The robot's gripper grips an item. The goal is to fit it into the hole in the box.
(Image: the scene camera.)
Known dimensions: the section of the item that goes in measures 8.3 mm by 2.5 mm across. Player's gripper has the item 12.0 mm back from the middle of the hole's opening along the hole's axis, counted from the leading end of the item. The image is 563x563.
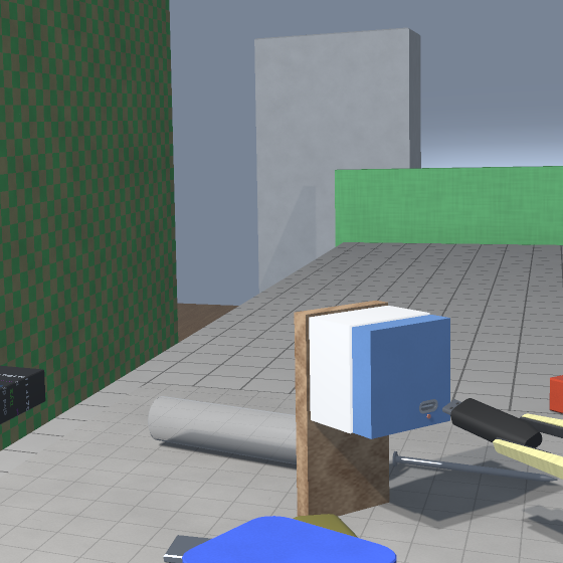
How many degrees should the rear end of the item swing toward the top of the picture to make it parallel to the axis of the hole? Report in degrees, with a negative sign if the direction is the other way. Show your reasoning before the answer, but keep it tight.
Tip at (449, 405)
30 mm back along its center line: (507, 431)
If it were straight, that would be at (510, 422)
The difference has a component of 9.5 px toward the bottom of the picture
At about 2.57 px/mm, that's 9.5 / 2.57 = 3.7 mm
Its rear end leans asin(3.7 / 30) = 7° that way, so its tip points toward the top of the picture
Answer: +7
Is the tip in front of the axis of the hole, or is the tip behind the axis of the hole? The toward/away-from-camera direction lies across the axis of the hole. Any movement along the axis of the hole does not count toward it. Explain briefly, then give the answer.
Tip at (449, 405), hole at (428, 406)
Gap along the axis ≈ 12.0 mm
Pushed straight in, it lands at (426, 399)
Its miss has a component of 3.5 px toward the viewer
Scale that way ≈ 1.64 px/mm
Offset = 3.5 / 1.64 = 2.1 mm
Answer: In front
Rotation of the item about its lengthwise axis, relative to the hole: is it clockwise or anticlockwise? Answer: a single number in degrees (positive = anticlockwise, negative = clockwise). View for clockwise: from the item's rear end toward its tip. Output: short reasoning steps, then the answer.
Across its tip, its midline runs from (442, 410) to (456, 400)
Matched to the hole, that would run from (441, 407) to (456, 404)
So it's rolled about 24° anticlockwise
Answer: +24
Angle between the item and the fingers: 7°
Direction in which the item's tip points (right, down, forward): [-0.44, -0.19, 0.88]
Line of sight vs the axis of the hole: 49°
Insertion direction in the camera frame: [-0.47, -0.07, 0.88]
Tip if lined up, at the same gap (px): (450, 412)
